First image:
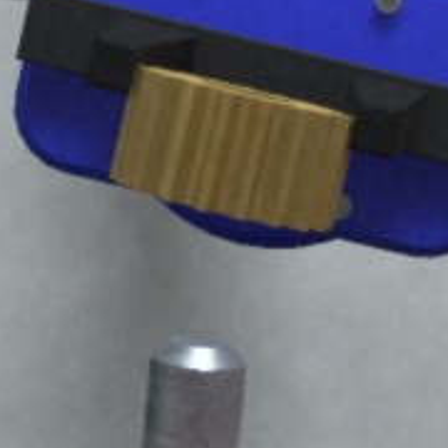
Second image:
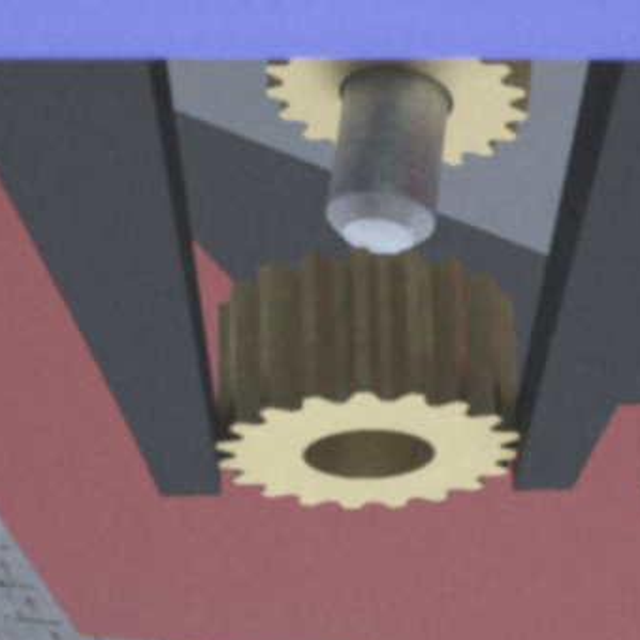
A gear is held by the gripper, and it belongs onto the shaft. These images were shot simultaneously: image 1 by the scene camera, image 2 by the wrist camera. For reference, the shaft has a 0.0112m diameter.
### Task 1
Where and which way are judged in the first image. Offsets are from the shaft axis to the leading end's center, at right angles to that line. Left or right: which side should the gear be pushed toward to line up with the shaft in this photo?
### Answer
left

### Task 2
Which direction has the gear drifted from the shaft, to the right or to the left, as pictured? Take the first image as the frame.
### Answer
It has drifted to the right.

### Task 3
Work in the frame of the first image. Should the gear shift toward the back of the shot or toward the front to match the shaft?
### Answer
Toward the front

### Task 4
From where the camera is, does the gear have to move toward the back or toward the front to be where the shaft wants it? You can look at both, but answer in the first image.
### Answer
front

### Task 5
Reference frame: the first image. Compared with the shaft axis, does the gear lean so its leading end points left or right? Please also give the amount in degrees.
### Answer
left, 8°

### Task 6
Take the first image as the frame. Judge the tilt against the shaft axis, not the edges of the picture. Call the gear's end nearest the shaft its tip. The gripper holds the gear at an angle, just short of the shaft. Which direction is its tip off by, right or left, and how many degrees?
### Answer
Left, 8 degrees
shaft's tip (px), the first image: (200, 342)
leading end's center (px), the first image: (221, 202)
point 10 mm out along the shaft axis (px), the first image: (208, 256)
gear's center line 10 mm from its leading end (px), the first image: (240, 123)
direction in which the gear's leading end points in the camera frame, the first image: [-0.24, 0.97, 0.06]
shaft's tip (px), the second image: (378, 236)
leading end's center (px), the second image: (365, 317)
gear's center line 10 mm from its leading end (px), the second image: (368, 415)
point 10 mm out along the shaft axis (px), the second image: (366, 323)
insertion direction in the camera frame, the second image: [0.10, -0.93, 0.35]
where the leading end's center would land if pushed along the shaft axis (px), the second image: (383, 176)
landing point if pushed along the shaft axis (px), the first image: (209, 324)
